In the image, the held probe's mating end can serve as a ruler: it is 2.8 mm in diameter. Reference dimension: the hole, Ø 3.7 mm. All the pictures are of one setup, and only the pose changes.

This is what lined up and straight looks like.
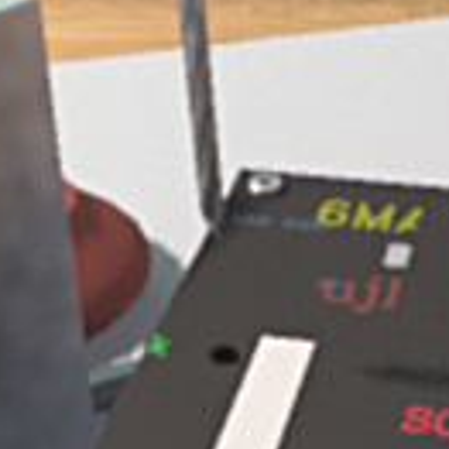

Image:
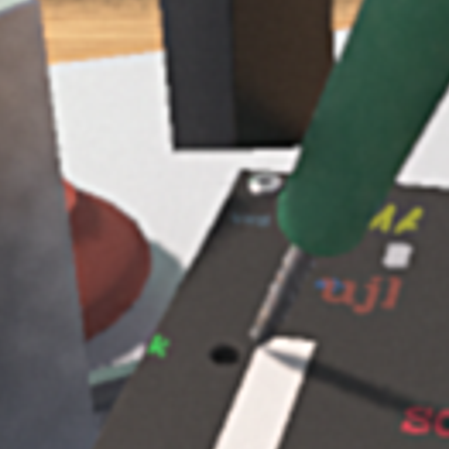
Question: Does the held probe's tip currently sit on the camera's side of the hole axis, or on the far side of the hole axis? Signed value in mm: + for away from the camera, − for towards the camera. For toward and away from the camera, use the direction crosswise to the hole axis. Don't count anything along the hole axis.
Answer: +1

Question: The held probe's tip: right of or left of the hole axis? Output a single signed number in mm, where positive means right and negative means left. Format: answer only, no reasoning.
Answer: +4

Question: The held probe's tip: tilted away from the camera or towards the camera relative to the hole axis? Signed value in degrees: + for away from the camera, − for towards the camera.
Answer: +32.7

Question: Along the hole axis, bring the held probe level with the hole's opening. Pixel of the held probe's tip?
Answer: [258, 347]

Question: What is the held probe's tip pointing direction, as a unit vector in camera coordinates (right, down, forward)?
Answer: [-0.26, 0.42, 0.87]

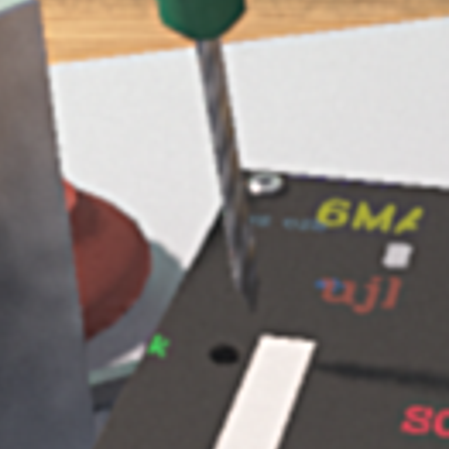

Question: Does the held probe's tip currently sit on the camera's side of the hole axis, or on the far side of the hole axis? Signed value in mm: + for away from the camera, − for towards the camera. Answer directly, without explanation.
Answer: -2

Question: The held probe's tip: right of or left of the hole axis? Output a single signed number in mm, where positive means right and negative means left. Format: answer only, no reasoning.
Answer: +3

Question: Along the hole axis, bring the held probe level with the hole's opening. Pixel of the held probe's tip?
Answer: [256, 359]

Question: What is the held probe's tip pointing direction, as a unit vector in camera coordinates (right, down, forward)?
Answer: [0.06, 0.83, 0.55]

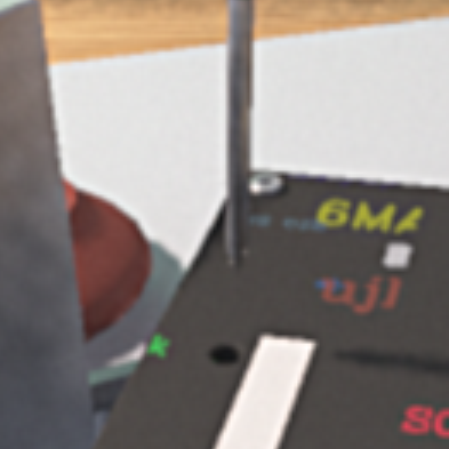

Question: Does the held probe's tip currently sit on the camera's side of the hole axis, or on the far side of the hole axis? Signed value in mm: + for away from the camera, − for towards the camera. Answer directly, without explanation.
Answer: +2

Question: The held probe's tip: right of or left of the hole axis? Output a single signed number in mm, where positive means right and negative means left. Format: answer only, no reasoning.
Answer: +2

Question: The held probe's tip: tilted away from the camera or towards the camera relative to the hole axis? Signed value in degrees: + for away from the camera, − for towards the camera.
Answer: +2.4

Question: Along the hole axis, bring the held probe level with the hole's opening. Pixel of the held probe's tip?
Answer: [243, 343]

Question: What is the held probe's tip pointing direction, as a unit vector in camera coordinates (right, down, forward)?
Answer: [-0.09, 0.82, 0.57]

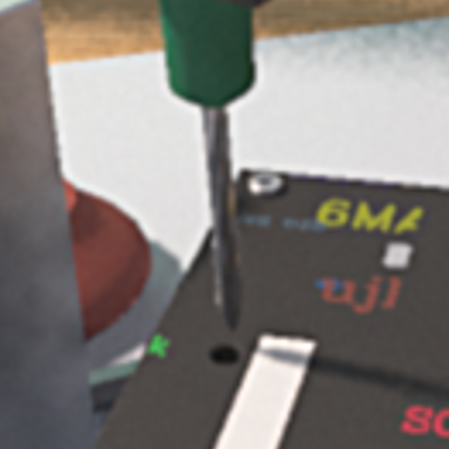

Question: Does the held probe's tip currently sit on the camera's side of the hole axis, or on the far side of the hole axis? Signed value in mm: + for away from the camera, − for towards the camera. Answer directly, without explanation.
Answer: +1

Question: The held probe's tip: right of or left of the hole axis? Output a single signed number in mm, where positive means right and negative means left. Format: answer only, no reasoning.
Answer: +1

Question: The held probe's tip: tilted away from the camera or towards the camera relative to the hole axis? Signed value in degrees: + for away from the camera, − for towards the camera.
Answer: +10.2

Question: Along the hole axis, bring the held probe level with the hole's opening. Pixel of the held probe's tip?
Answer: [234, 346]

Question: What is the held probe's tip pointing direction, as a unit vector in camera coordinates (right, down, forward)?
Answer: [-0.04, 0.73, 0.68]
